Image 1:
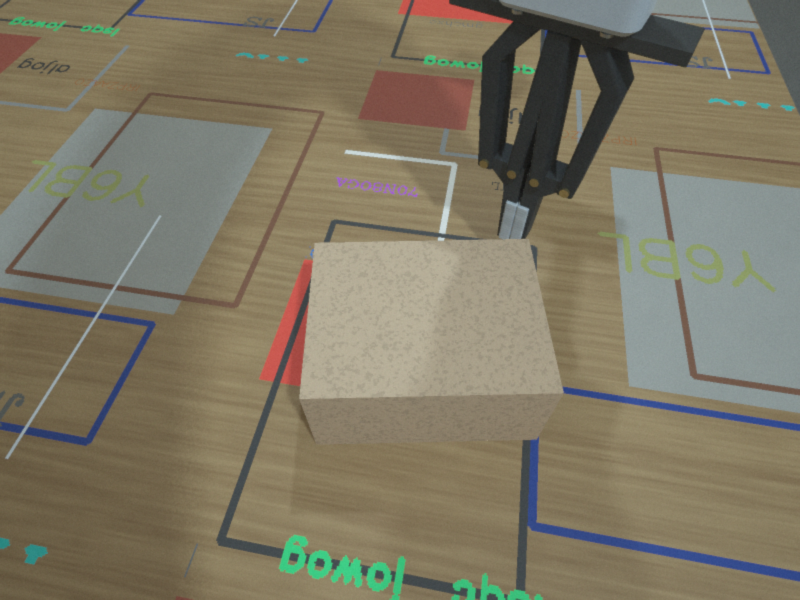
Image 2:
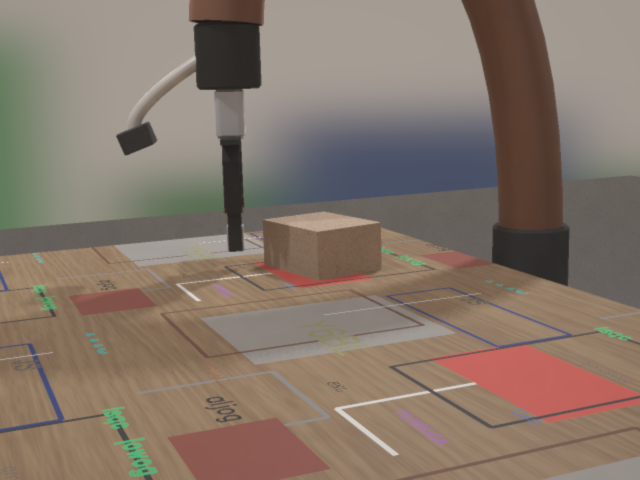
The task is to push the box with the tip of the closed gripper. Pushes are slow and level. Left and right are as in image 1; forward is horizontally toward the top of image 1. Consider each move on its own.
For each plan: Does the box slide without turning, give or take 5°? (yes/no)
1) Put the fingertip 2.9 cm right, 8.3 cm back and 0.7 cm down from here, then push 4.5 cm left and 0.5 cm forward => yes
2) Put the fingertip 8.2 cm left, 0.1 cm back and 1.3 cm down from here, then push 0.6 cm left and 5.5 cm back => no
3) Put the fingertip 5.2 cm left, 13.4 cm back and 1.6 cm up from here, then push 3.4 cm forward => yes
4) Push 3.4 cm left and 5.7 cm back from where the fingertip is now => no
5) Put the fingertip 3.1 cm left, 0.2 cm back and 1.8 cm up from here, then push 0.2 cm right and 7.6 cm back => no
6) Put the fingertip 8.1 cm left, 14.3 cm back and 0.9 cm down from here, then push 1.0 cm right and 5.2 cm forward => no
